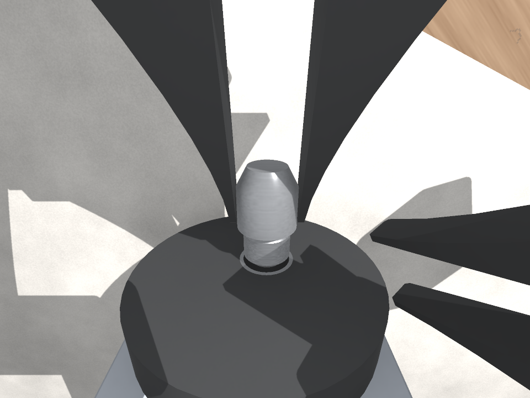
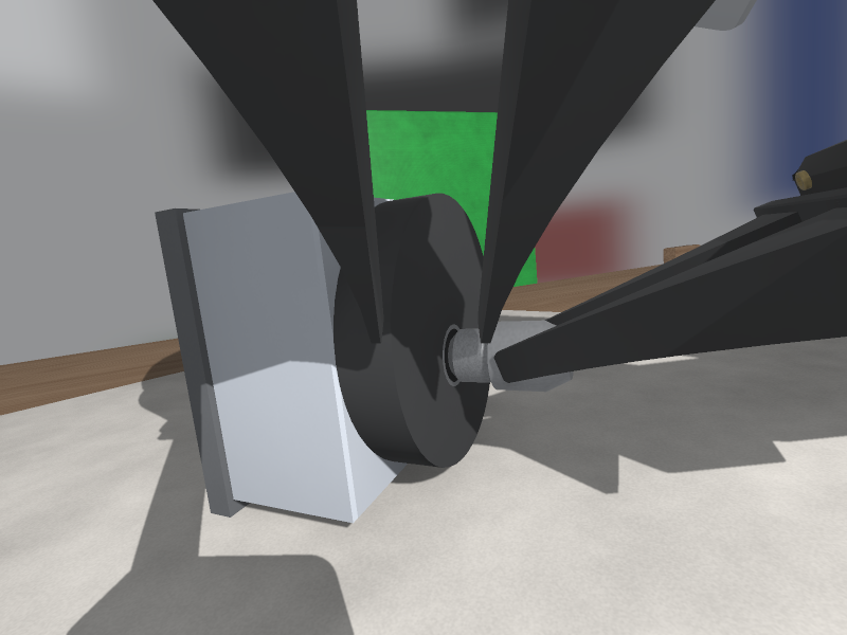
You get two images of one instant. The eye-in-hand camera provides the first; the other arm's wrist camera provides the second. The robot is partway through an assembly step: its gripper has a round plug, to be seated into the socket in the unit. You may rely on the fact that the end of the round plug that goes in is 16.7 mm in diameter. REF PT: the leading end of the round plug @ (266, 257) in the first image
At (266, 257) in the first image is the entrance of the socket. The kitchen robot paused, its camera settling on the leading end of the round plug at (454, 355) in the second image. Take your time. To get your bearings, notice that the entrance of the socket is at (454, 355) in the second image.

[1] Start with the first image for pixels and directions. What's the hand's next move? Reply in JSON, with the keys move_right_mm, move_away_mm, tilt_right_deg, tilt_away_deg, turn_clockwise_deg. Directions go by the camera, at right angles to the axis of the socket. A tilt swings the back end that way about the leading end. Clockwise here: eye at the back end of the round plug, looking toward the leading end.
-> {"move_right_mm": -0.1, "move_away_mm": 0.0, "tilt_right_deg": 0, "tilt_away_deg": 0, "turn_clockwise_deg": 0}
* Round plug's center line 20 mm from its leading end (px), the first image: (267, 209)
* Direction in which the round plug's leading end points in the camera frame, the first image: [-0.01, 0.91, 0.42]
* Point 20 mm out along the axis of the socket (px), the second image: (516, 355)
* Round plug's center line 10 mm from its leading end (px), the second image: (484, 355)
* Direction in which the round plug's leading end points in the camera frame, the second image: [-0.91, 0.04, 0.42]
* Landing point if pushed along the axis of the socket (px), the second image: (454, 355)
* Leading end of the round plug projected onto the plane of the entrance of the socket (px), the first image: (266, 257)
